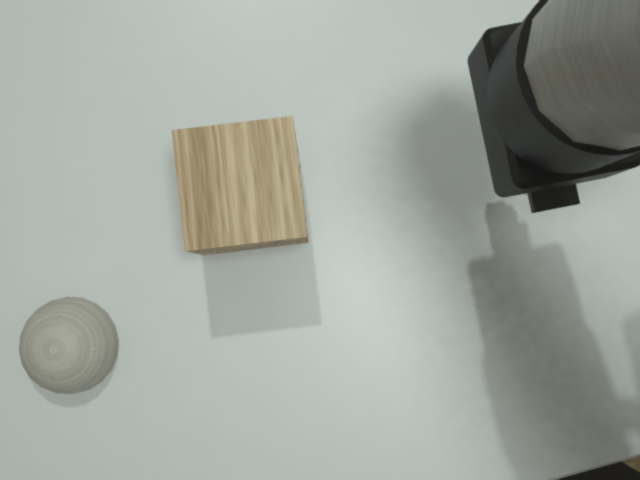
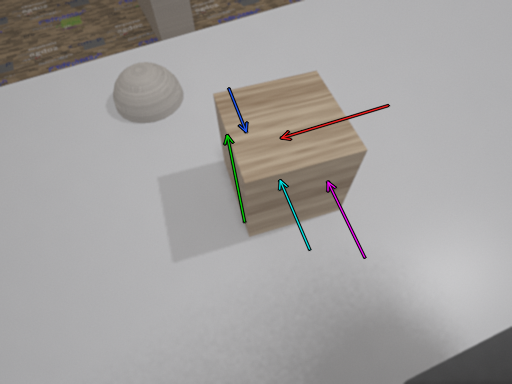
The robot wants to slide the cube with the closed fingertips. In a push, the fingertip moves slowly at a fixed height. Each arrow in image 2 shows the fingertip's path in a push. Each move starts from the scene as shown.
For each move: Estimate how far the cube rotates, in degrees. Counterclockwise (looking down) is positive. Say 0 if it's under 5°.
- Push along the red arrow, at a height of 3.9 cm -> 21
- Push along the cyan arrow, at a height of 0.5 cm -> 0
